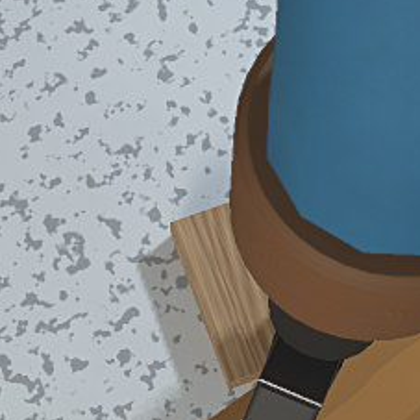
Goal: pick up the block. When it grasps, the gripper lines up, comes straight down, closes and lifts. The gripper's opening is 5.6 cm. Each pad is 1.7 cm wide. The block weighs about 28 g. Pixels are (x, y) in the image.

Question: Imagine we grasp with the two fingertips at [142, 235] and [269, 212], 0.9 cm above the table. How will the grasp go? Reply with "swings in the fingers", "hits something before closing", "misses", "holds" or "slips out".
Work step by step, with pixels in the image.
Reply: Way in: clear.
The fingers overlap it by 0.9 cm from their tips.
Width at the pads: 3.6 cm
Once gripped, the pads press on it about 5° from head-on.
Weight: about 28 g
Center of mass: [238, 292], 3.2 cm horizontally from the middle of where it's gripped
The pads can hold that.
Answer: holds
